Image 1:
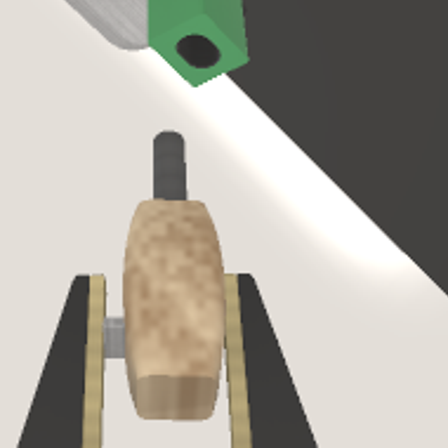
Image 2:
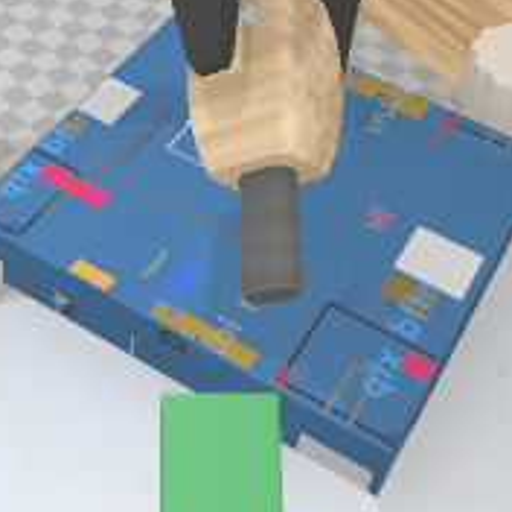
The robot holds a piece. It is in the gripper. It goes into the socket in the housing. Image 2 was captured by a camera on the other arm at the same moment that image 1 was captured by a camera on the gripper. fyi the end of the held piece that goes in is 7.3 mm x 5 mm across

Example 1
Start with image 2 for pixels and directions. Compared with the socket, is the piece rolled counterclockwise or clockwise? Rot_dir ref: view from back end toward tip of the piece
Clockwise
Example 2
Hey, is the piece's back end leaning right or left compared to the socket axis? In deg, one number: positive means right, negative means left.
0
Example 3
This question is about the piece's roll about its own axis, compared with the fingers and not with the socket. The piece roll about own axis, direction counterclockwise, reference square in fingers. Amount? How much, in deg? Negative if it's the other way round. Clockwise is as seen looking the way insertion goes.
-2
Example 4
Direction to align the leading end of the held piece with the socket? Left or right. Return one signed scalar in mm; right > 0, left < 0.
-6
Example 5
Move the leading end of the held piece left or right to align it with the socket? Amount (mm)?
Left, 6 mm
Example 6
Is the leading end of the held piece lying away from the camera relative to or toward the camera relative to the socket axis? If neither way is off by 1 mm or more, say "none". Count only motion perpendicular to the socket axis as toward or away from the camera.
Toward
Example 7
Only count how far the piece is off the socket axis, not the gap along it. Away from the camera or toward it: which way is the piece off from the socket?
toward
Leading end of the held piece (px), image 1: (168,144)
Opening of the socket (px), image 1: (198,51)
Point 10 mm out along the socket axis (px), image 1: (201,99)
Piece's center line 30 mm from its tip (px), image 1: (173,325)
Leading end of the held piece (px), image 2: (272,296)
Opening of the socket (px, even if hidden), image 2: (219,403)
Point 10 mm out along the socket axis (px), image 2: (218,318)
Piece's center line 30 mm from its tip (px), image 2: (263,59)
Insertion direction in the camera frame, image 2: [0.01, 0.89, -0.46]
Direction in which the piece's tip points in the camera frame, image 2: [0.01, 0.89, -0.46]
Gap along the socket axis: 10 mm
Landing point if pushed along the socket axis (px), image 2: (275,383)
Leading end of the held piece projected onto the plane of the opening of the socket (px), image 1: (167,98)
